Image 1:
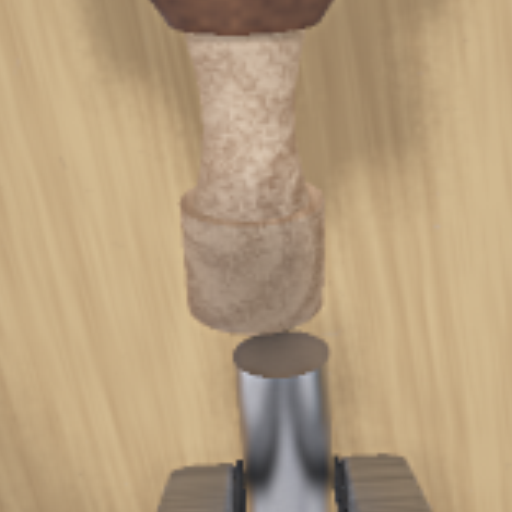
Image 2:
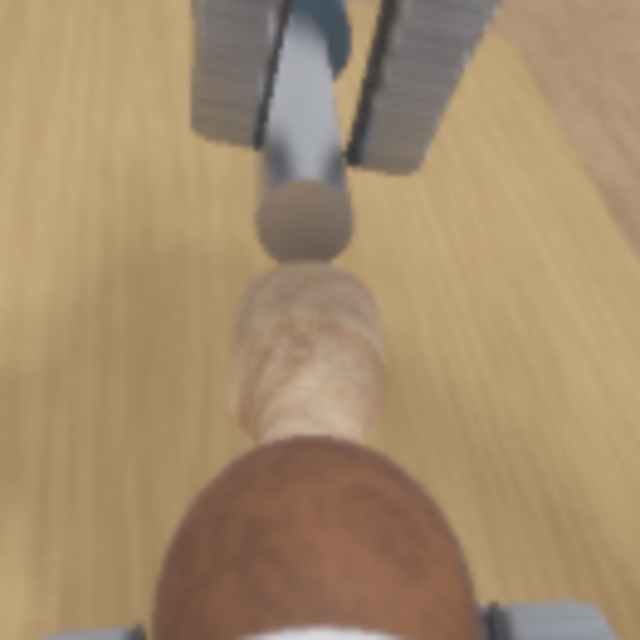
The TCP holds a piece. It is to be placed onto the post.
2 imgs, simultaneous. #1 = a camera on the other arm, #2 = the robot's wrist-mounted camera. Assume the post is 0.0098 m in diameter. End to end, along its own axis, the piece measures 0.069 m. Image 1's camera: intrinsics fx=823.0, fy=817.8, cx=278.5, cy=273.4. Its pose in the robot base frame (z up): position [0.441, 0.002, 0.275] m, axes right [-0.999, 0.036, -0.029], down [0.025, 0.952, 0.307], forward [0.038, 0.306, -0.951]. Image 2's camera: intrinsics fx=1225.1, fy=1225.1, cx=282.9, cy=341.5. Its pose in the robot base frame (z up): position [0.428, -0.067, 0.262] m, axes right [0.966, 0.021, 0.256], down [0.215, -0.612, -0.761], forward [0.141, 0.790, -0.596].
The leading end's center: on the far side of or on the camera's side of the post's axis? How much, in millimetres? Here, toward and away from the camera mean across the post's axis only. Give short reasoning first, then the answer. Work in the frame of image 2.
Image 2: leading end at (305, 326), post at (305, 224)
Image 1: leading end at (256, 302), post at (281, 353)
Let g be the gap along the axis, d the offset away from image 2's camera, and s the offset to the right in image 2
s ≈ -0.7 mm
In image 2 it looks 10.3 mm out along the axis: 0.45 g + 0.89 d + 0.01 s = 10.3
In image 1 it looks 5.9 mm out along the axis: 0.87 g + 0.47 d - 0.14 s = 5.9
Solving: g = 0.6 mm, d = 11.3 mm
Final answer: far side, 11.3 mm
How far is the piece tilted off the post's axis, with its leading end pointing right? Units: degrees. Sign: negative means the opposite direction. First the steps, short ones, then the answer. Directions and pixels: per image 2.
Leading end at (305, 326)
30 mm back along its center line: (311, 504)
If it were straight, that would be at (319, 517)
The difference has a component of 6.9 px left
At about 12.32 px/mm, that's 6.9 / 12.32 = 0.6 mm
Its tail end leans asin(0.6 / 30) = 1° that way, so its leading end points right
Final answer: 1
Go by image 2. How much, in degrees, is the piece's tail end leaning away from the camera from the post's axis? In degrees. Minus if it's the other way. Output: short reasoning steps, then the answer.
If it were straight, the piece would be seen about 31° from end-on
It's seen about 29° from end-on
Its tail end leans 31 - 29 = 2° towards the camera, so its leading end points away from the camera
Final answer: -2
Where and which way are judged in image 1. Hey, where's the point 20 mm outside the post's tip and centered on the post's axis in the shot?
(269, 160)
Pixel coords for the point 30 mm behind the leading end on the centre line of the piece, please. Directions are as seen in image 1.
(245, 28)
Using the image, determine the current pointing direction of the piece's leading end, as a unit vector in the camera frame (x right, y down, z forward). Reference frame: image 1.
[0.02, 0.90, 0.44]
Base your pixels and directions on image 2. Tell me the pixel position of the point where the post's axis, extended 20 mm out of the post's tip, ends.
(313, 332)
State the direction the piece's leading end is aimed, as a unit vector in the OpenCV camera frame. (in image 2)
[0.00, -0.49, 0.87]
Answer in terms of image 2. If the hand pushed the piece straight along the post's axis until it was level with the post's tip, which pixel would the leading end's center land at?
(305, 323)
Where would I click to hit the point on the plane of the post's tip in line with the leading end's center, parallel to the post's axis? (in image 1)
(256, 306)
